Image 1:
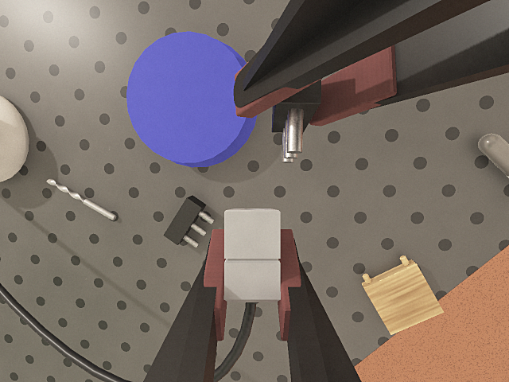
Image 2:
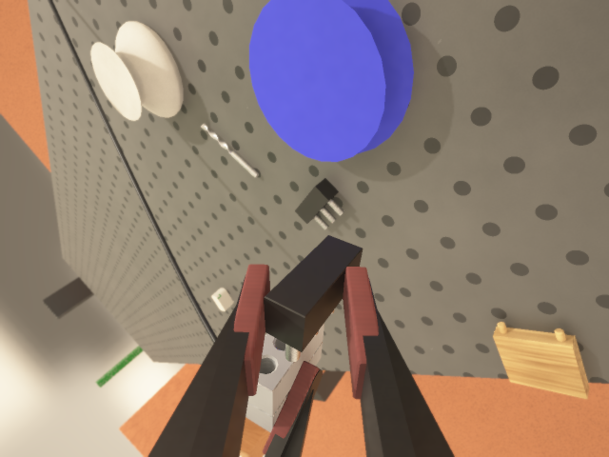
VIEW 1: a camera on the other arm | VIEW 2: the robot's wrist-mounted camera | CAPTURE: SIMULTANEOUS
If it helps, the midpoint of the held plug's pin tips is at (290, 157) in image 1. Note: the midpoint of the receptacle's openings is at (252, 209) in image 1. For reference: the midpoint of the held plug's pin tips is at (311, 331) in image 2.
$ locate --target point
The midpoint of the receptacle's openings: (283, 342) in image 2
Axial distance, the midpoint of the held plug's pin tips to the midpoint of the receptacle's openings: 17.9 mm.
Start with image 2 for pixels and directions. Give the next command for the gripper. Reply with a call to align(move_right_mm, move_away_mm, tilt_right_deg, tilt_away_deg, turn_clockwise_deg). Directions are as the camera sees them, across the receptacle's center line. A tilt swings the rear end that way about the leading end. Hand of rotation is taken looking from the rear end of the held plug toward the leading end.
align(-9.9, 10.0, -1, 2, -2)

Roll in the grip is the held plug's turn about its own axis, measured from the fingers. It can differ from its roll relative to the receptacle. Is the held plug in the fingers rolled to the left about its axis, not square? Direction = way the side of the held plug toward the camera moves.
yes
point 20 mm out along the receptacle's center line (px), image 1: (252, 153)
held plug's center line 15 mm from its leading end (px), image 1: (291, 115)
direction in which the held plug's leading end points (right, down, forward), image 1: [-0.03, 1.00, -0.03]
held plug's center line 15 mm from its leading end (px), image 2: (315, 299)
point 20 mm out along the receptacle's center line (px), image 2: (284, 304)
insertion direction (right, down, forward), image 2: [-0.04, 0.85, 0.52]
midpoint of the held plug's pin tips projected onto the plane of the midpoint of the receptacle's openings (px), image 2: (308, 365)
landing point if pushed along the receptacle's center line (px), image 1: (291, 209)

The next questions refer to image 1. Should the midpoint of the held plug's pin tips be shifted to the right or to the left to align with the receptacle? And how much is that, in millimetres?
14 mm left

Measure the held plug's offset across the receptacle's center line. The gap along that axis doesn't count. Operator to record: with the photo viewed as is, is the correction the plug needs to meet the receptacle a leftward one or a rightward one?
Leftward
